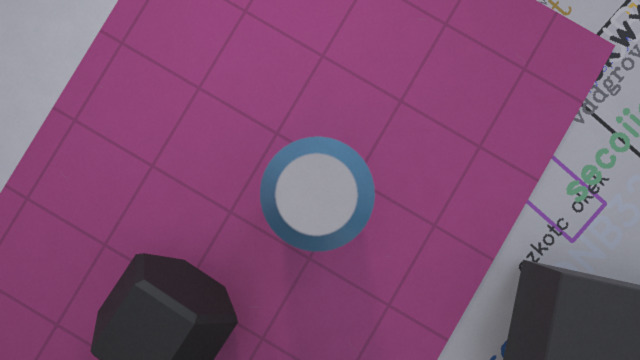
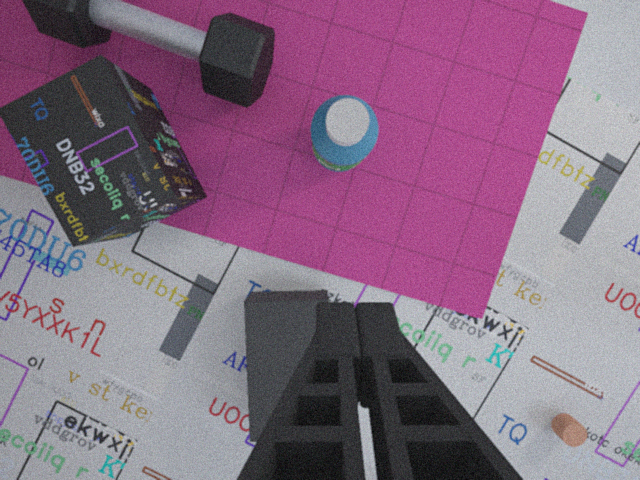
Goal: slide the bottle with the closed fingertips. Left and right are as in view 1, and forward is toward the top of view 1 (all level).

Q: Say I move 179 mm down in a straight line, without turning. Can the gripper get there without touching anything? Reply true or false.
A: true
